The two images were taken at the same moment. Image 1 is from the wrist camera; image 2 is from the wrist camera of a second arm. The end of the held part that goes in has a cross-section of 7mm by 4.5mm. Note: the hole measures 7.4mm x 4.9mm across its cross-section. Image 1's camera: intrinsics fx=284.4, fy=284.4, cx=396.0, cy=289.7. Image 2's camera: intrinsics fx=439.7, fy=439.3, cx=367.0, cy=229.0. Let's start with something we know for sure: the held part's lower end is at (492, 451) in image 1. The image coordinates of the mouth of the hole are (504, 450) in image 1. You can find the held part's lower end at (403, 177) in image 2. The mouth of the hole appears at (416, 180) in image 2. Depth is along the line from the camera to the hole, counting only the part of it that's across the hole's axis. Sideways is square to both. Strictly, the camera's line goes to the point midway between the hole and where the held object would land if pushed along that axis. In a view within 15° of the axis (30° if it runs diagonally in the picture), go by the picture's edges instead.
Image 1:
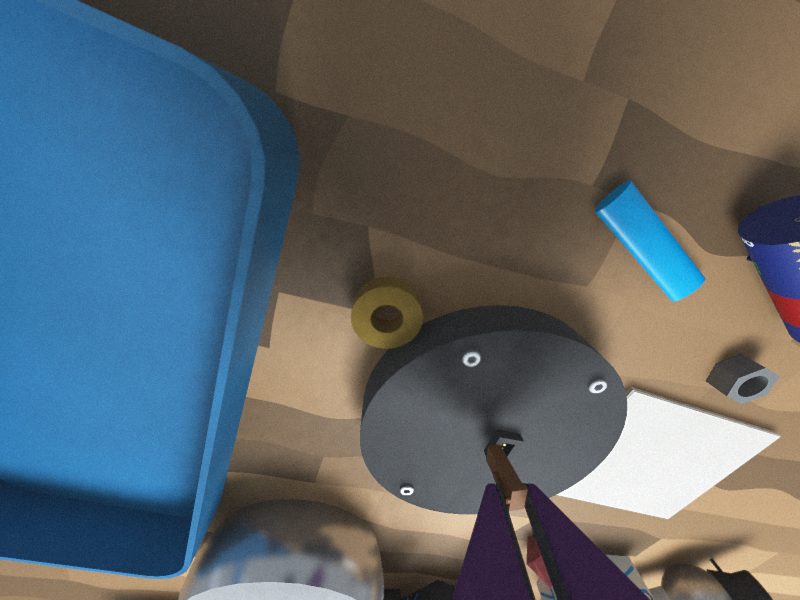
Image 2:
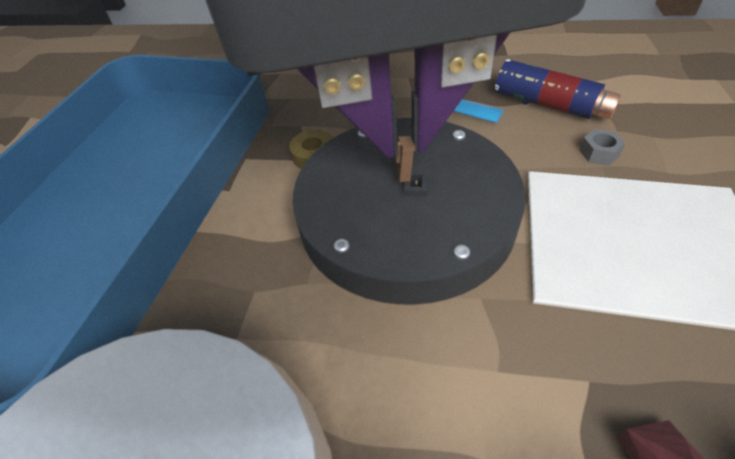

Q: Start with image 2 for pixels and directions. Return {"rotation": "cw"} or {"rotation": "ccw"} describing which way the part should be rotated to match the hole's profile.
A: {"rotation": "cw"}
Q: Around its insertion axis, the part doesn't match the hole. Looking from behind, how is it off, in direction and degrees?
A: Counter-clockwise by 16°
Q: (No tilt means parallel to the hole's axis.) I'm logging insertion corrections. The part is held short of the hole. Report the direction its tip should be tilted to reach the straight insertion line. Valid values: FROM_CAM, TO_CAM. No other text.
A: FROM_CAM
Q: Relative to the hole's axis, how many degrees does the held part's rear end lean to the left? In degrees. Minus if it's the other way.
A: -5
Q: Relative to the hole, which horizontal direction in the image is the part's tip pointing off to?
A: Left
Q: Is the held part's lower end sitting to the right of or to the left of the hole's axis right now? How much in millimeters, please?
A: 5.6 mm left
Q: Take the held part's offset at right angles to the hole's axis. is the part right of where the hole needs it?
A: no
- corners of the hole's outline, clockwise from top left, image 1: (503, 442), (515, 444), (506, 457), (494, 455)
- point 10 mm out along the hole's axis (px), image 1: (515, 478)
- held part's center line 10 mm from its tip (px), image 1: (506, 477)
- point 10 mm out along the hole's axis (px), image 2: (416, 162)
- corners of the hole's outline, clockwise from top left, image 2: (411, 174), (422, 174), (421, 186), (410, 186)
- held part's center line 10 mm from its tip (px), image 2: (405, 157)
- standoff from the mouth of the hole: 1.6 mm
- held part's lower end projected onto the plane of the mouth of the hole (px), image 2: (403, 180)
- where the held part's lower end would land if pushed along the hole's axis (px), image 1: (491, 447)
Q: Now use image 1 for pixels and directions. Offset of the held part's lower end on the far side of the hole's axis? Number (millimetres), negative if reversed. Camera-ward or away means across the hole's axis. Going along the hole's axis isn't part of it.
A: -3.5
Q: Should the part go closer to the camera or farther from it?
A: Farther
